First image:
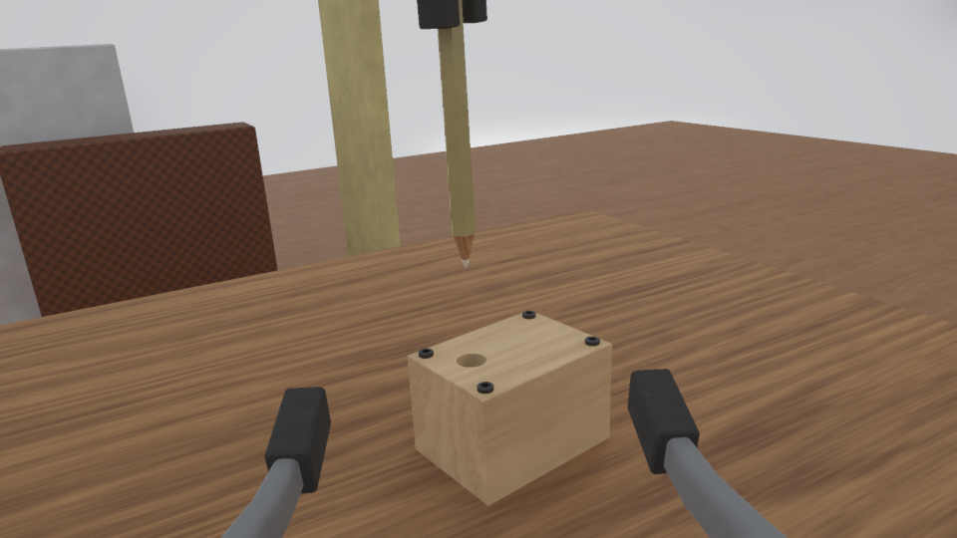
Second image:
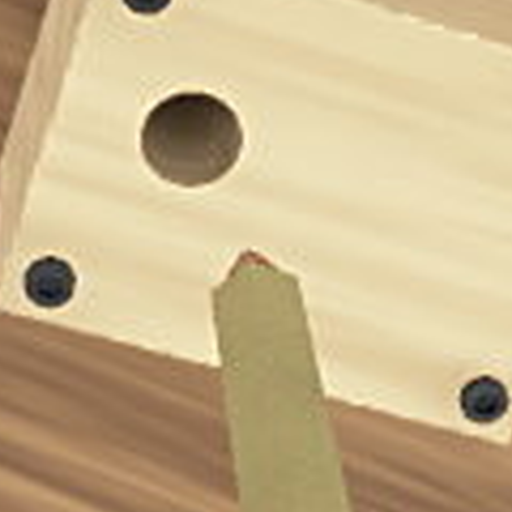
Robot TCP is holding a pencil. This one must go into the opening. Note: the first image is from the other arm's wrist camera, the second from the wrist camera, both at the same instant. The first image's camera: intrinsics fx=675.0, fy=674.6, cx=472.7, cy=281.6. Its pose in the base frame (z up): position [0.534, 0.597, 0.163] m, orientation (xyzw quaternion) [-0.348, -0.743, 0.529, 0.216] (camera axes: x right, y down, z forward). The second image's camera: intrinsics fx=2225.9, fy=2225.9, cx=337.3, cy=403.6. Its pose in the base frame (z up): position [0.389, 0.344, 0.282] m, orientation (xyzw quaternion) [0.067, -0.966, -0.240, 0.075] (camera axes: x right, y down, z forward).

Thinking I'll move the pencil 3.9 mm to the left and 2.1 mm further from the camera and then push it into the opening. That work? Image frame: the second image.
Yes. It's already straight, so go ahead.
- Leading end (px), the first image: (465, 267)
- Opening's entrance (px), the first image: (471, 360)
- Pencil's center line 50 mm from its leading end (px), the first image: (457, 132)
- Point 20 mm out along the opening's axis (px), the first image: (468, 312)
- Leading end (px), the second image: (247, 250)
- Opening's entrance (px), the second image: (191, 139)
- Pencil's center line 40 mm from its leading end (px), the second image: (283, 443)
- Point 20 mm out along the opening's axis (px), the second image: (202, 209)
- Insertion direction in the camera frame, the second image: [-0.11, -0.47, 0.87]
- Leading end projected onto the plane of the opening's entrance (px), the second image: (222, 116)
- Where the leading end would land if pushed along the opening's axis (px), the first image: (470, 355)
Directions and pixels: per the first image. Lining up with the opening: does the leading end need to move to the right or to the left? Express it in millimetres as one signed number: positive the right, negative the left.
0.2
